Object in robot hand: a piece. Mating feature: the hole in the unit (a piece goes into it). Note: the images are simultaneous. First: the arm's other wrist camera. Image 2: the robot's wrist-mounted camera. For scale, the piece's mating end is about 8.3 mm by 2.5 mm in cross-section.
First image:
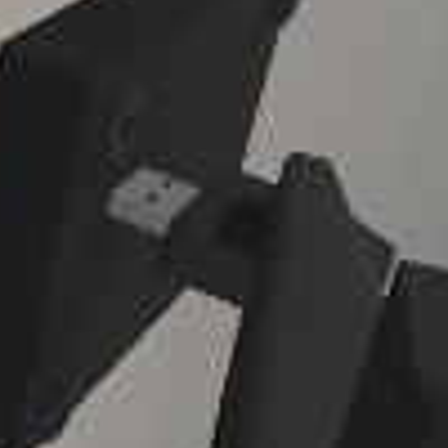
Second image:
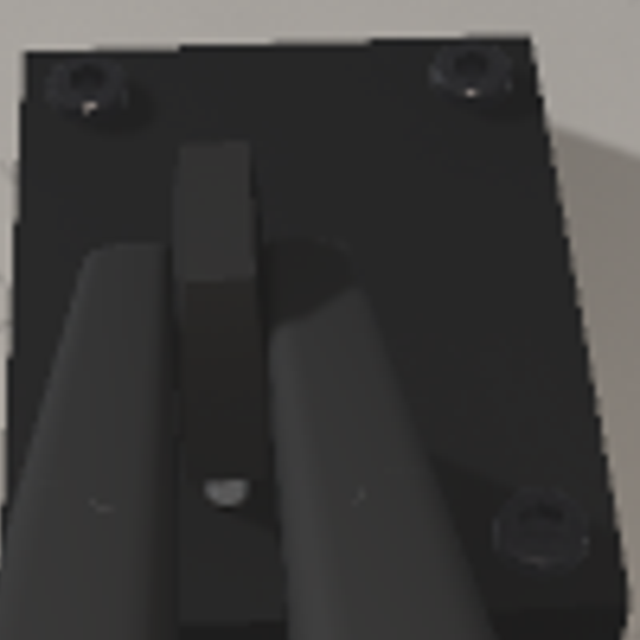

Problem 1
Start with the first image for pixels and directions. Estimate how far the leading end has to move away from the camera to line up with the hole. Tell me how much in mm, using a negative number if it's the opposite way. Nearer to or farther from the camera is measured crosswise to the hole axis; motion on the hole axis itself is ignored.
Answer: 0
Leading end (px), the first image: (124, 189)
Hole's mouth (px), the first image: (122, 188)
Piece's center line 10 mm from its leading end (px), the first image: (222, 229)
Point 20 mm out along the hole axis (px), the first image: (322, 269)
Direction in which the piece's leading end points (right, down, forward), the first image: [-0.92, -0.35, 0.18]
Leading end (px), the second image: (225, 458)
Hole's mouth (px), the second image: (225, 459)
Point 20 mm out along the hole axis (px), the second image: (218, 267)
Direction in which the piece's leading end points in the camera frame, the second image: [0.01, 0.71, 0.71]
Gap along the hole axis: 0 mm
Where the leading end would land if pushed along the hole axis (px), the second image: (225, 459)
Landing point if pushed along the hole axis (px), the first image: (122, 188)
